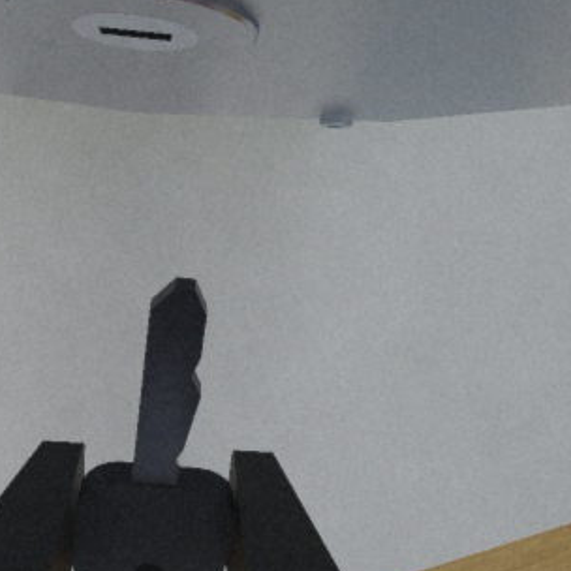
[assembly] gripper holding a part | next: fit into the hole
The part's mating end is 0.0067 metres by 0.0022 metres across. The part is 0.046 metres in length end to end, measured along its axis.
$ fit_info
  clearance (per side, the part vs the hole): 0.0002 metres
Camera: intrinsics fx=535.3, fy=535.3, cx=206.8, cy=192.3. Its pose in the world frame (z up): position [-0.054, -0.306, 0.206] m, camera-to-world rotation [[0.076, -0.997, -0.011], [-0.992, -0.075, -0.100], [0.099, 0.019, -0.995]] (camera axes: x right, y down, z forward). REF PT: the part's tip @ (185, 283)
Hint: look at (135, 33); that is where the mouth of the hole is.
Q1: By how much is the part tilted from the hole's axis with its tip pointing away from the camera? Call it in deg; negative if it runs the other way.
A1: -21

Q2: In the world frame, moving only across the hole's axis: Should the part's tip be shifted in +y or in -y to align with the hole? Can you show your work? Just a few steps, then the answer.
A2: Move right ≈ -6.9 mm, along [0.00, -1.00, 0.01]
Move away from the camera ≈ 0.1 mm, along [0.00, -0.01, -1.00]
y: -6.9 × -1.0 + 0.1 × -0.01 = 6.9 mm
Answer: +y

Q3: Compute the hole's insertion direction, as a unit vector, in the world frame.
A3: [1.00, 0.00, 0.00]

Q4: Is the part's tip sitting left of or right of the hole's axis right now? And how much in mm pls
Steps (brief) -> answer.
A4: Tip at (185, 283), hole at (135, 33)
Gap along the axis ≈ 24.9 mm
Pushed straight in, it lands at (204, 40)
Its miss has a component of 68.9 px right
Scale that way ≈ 9.91 px/mm
Offset = 68.9 / 9.91 = 7.0 mm
Answer: 7.0 mm right

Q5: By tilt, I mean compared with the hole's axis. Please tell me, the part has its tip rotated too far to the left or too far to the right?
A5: Too far to the right.

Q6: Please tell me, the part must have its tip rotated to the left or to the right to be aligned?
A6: To the left.

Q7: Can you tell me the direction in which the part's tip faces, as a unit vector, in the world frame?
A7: [0.93, -0.02, 0.36]

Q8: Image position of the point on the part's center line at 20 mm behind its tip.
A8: (166, 431)

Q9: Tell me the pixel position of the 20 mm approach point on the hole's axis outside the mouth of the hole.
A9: (121, 231)

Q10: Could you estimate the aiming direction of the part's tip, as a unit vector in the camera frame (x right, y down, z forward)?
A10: [0.13, -0.92, -0.37]
